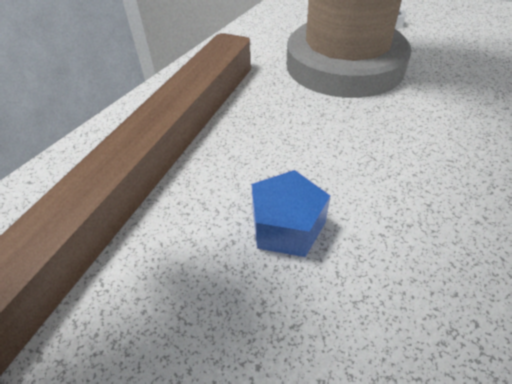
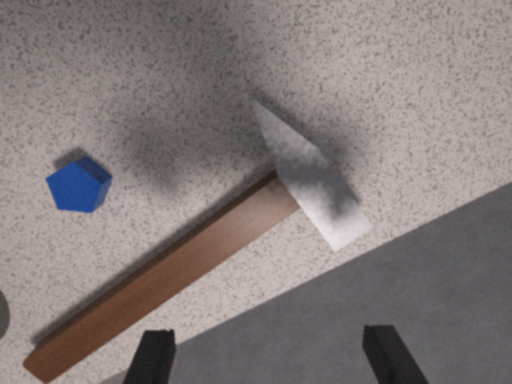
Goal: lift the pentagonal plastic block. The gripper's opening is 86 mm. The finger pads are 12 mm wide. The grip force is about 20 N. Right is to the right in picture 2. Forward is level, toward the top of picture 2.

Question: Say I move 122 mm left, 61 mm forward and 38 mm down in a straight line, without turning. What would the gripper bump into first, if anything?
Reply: Nothing
